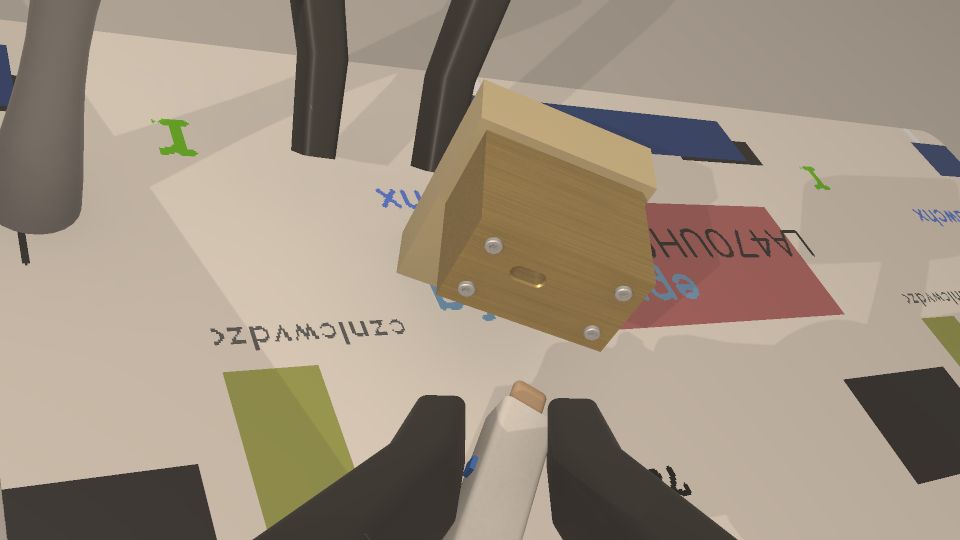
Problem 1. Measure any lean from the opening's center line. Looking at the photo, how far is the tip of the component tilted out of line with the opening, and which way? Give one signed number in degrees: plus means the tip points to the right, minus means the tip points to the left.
13.2°

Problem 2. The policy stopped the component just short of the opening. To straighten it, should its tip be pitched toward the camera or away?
Its tip should be pitched toward the camera.

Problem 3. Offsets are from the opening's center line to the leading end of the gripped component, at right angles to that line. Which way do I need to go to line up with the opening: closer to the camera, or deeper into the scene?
Deeper into the scene.

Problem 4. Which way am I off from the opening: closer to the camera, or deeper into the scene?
Closer to the camera.

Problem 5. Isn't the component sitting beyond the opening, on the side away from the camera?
No

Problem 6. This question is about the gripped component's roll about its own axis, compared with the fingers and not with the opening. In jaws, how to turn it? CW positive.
-28.2°

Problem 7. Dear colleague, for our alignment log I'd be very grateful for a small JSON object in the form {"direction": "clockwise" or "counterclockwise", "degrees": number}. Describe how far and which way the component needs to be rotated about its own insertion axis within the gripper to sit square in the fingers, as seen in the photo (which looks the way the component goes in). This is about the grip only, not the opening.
{"direction": "counterclockwise", "degrees": 28.2}

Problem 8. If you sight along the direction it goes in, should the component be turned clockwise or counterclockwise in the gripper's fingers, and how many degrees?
Counterclockwise, 28.2 degrees
